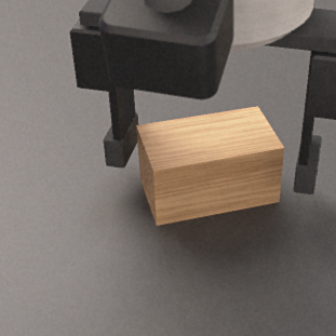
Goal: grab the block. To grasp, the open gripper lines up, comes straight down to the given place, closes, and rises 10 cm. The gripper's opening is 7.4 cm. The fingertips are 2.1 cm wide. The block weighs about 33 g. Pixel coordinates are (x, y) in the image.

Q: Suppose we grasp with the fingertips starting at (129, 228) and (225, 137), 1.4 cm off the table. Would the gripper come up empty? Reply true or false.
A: true
